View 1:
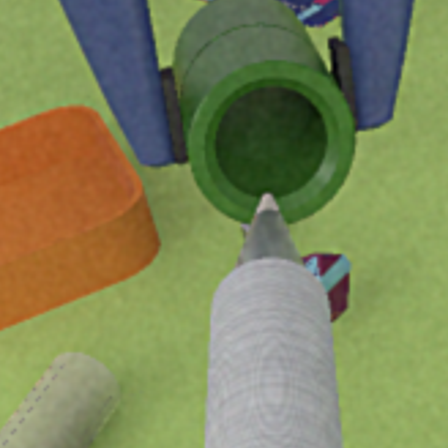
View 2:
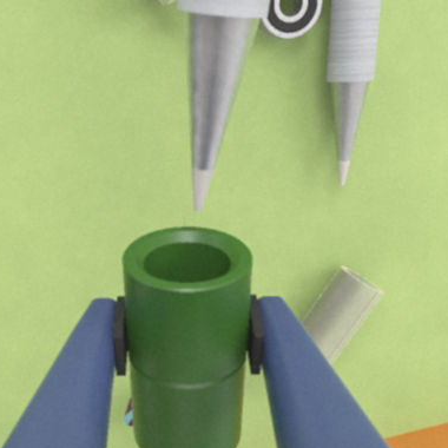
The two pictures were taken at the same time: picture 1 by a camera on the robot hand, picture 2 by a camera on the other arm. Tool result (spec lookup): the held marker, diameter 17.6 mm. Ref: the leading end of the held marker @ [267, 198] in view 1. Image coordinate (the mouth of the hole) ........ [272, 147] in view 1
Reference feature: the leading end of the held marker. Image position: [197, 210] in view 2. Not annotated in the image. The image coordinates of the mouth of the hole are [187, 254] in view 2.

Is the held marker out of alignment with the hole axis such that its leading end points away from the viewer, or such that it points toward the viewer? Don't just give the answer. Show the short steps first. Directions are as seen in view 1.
Leading end at [267, 198]
50 mm back along its center line: [271, 341]
If it were straight, that would be at [306, 317]
The difference has a component of 11.2 px away from the viewer
At about 6.35 px/mm, that's 11.2 / 6.35 = 1.8 mm
Its rear end leans asin(1.8 / 50) = 2° that way, so its leading end points toward the viewer
=> Toward
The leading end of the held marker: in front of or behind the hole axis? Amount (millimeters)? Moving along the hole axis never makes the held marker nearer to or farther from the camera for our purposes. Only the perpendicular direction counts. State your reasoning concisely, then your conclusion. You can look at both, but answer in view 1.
View 1: leading end at [267, 198], hole at [272, 147]
View 2: leading end at [197, 210], hole at [187, 254]
Let g be the gap along the axis, d the offset away from view 1's camera, and s the offset to the right in view 1
s ≈ -3.6 mm
In view 1 it looks 7.7 mm out along the axis: 0.32 g + 0.95 d + 0.02 s = 7.7
In view 2 it looks 10.1 mm out along the axis: 0.87 g + 0.48 d - 0.1 s = 10.1
Solving: g = 8.2 mm, d = 5.4 mm
=> Behind, 5.4 mm
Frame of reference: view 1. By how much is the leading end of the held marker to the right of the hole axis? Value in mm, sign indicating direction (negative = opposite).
-3.6
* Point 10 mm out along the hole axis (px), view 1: [279, 165]
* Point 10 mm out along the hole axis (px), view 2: [187, 214]
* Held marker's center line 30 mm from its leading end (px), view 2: [214, 73]
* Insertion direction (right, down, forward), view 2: [0.03, 0.85, 0.53]
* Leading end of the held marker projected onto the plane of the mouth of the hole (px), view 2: [197, 242]
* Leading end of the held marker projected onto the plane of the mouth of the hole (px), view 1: [262, 182]
